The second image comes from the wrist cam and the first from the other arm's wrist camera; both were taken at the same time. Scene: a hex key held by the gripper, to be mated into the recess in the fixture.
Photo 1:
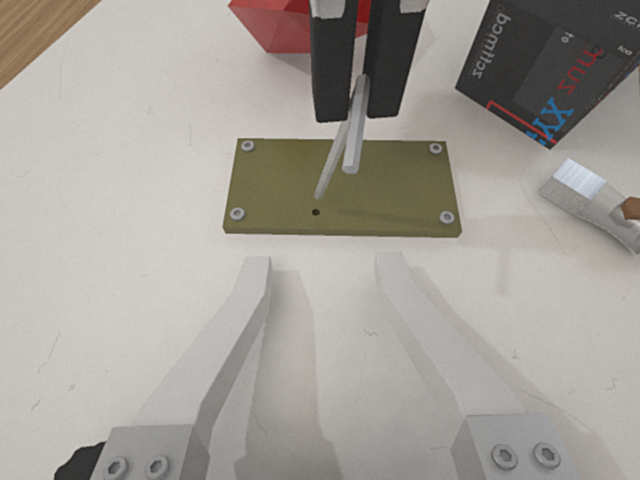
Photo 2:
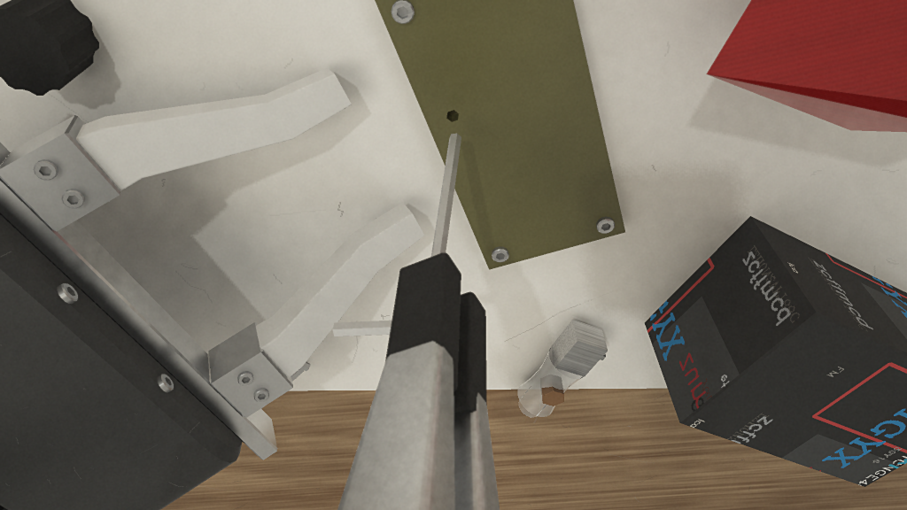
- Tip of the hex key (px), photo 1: (318, 195)
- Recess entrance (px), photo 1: (315, 212)
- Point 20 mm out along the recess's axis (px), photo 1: (314, 181)
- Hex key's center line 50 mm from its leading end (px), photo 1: (353, 108)
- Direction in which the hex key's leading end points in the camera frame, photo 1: [-0.17, 0.28, 0.94]
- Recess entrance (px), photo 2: (452, 116)
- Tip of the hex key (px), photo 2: (455, 137)
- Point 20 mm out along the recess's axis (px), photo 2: (452, 151)
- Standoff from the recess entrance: 0.0109 m
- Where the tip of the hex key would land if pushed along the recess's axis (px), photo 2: (455, 118)
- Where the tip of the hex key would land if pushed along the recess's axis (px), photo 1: (318, 211)
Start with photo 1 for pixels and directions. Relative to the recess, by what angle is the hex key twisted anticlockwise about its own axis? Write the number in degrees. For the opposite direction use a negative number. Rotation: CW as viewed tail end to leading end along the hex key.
-6.9
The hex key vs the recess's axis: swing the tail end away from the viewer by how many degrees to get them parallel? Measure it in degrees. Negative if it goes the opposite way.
10.5
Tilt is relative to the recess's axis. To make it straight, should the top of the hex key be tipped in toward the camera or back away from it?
It should be tipped 10.5 degrees back away from the camera.
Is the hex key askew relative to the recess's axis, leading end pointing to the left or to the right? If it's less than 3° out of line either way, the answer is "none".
Left
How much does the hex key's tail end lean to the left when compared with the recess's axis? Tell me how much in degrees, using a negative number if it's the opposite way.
-9.7
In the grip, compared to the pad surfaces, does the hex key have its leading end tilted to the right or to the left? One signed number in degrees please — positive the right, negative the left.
-9.1
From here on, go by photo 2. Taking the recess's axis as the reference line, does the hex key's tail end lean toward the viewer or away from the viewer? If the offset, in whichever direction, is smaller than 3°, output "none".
Away
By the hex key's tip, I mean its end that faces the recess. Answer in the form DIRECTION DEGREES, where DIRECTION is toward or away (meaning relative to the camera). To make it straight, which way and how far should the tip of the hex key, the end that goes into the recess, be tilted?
away 13.0
